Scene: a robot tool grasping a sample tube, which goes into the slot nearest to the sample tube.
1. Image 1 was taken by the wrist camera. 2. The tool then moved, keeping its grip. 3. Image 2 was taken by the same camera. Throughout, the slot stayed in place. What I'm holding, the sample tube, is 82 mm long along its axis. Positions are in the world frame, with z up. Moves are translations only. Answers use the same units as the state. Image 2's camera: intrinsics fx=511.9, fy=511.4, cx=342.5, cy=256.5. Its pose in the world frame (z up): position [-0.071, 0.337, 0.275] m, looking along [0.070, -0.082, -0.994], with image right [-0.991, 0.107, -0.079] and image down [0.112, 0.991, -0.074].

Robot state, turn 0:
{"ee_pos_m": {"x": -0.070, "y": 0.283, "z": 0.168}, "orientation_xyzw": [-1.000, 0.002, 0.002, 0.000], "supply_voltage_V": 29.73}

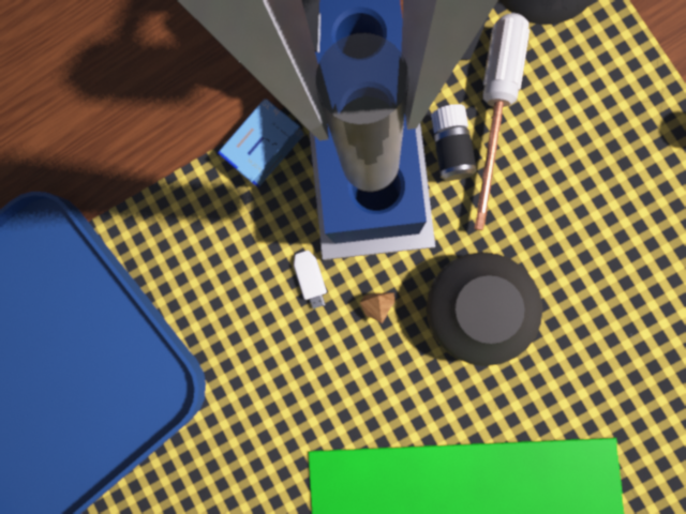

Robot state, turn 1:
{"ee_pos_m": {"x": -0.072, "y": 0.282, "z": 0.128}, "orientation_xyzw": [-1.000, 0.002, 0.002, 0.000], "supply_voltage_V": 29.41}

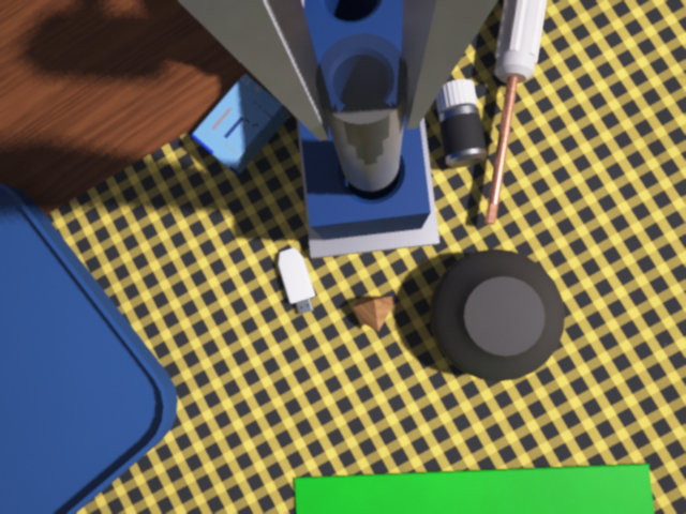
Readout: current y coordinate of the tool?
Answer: 0.282 m
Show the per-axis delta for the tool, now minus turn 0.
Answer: {"x": -0.002, "y": -0.001, "z": -0.040}
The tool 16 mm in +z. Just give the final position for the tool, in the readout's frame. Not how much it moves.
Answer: {"x": -0.072, "y": 0.282, "z": 0.144}
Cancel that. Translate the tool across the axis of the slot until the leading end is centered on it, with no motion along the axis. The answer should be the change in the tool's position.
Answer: {"x": 0.000, "y": 0.001, "z": 0.000}
